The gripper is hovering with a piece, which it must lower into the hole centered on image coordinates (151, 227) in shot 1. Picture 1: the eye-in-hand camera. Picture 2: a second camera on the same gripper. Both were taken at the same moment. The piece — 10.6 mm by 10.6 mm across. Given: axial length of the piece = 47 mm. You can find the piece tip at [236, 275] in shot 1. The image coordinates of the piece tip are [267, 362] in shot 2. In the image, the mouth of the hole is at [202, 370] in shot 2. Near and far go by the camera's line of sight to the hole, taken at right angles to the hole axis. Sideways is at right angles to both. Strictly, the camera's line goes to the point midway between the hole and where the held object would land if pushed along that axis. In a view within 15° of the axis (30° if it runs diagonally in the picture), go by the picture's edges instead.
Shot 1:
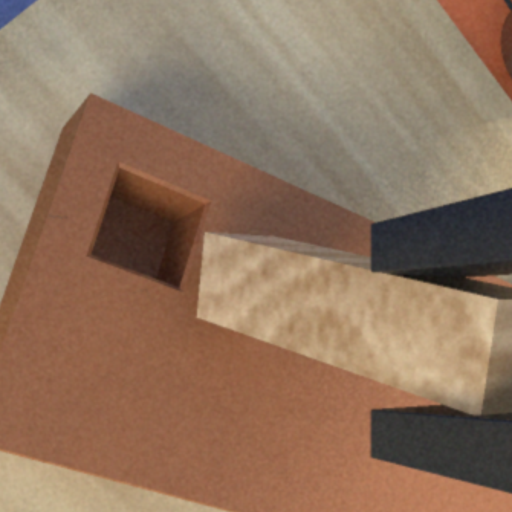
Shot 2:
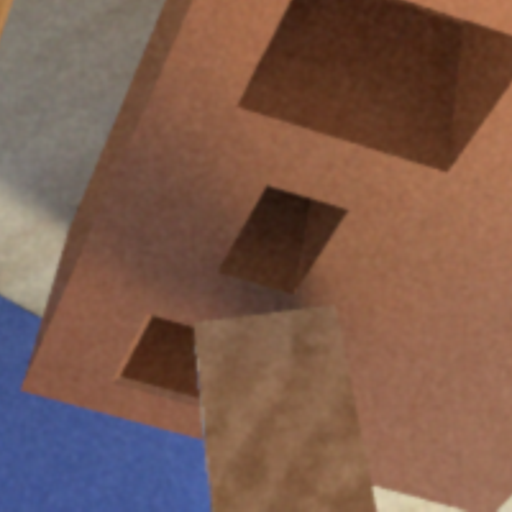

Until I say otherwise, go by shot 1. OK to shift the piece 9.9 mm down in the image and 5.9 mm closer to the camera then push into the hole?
No. That move goes the wrong way. Swing the piece's tail end 20.2° up in the image and 4.5° closer to the camera, pivoting on its leading end. Roll it 19.2° clockwise, as seen from its tail end. Shift the piece 9.9 mm up in the image and 5.9 mm closer to the camera. Then slide it straight in.
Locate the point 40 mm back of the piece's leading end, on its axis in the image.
[470, 341]
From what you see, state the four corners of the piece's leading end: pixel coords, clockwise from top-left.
[204, 232], [274, 236], [266, 316], [196, 317]
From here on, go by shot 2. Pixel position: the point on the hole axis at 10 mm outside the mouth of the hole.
[177, 486]
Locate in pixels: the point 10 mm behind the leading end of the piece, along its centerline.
[283, 470]
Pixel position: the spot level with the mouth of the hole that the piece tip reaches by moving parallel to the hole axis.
[275, 317]
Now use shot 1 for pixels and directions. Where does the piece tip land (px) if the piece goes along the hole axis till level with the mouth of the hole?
[225, 279]
